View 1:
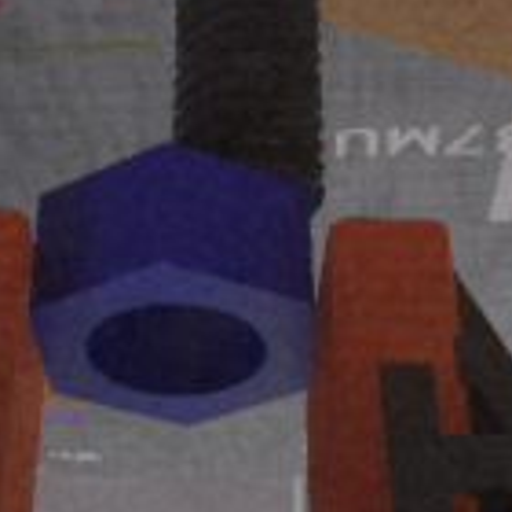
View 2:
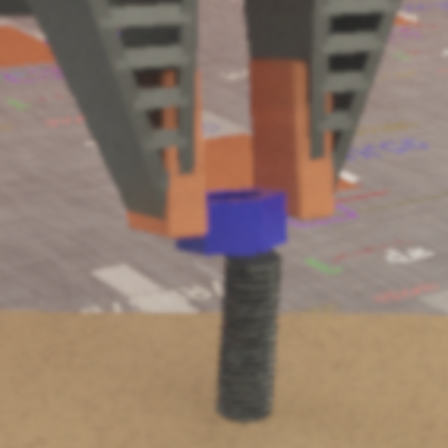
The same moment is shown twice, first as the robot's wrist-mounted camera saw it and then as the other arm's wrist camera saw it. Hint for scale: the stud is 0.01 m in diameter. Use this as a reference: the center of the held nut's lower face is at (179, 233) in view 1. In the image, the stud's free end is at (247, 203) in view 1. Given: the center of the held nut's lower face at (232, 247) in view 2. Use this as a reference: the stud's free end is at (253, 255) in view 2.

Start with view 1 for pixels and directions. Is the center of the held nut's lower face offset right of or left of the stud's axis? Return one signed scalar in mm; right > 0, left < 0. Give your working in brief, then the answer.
Leading end at (179, 233), stud at (247, 203)
Gap along the axis ≈ 2.1 mm
Pushed straight on, it lands at (180, 202)
Its miss has a component of 67.0 px left
Scale that way ≈ 16.05 px/mm
Offset = 67.0 / 16.05 = 4.2 mm
So: -4.2
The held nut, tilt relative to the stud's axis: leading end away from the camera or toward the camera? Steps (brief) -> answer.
If it were straight, the held nut would be seen about 67° from end-on
It's seen about 54° from end-on
Its rear end leans 67 - 54 = 13° toward the camera, so its leading end points away from the camera
So: Away
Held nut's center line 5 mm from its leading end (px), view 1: (177, 301)
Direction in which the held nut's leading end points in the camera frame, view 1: [0.03, -0.74, 0.67]
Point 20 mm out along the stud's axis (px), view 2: (260, 139)
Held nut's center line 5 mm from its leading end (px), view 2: (230, 216)
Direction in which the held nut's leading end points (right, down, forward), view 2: [0.05, 1.00, -0.01]
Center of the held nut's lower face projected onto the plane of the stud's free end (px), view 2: (231, 259)
